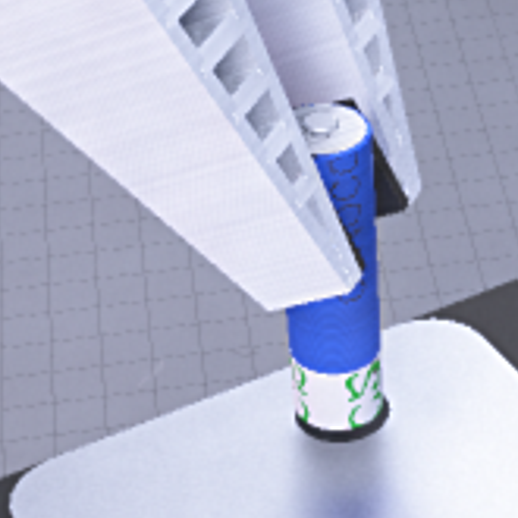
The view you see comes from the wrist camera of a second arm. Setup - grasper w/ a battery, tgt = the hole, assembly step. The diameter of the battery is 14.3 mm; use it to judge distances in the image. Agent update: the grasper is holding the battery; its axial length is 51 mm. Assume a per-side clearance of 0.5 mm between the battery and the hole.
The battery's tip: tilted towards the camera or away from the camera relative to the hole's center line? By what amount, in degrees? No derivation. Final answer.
1° away
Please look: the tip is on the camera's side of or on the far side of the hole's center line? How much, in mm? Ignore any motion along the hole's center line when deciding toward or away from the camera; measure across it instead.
0.2 mm to the far side
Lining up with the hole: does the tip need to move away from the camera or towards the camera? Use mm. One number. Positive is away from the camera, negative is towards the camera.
-0.2
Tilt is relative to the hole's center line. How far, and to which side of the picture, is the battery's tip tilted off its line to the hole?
2° to the left
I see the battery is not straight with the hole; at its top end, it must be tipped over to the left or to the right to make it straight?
It must be tipped to the left.
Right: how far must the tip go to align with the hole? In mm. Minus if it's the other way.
0.4
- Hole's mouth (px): [342, 411]
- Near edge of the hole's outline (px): [345, 442]
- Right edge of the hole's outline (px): [389, 406]
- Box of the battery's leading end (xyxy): [294, 374, 383, 431]
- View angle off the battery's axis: 51°
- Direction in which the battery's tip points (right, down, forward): [-0.03, 0.67, 0.74]
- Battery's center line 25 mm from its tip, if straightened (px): [324, 273]
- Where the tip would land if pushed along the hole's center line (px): [339, 410]
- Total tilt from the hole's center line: 2°
